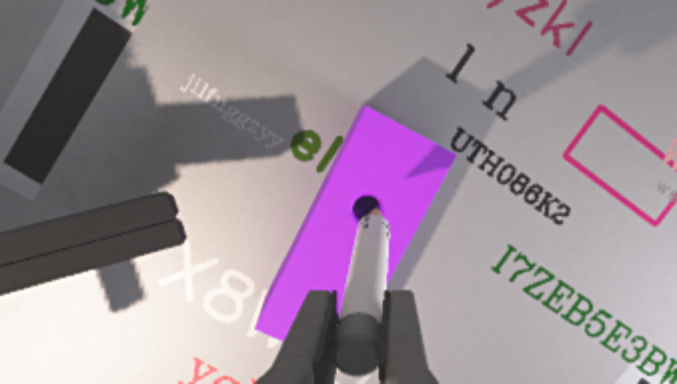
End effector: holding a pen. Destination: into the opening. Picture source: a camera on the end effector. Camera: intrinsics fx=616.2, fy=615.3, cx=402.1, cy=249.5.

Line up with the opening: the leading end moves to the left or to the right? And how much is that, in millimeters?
left, 2 mm
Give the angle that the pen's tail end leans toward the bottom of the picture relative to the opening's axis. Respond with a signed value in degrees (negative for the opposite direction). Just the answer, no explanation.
+7
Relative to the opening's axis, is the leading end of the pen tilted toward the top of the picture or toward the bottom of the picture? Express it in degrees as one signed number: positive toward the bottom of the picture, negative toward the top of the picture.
-7
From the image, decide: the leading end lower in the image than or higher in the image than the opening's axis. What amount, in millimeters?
higher, 3 mm
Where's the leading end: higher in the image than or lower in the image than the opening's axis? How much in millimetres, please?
higher, 3 mm
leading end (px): [376, 208]
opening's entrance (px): [367, 209]
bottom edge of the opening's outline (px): [367, 223]
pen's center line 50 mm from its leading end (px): [368, 265]
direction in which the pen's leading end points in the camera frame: [0.00, -0.36, 0.93]
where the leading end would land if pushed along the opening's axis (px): [373, 200]
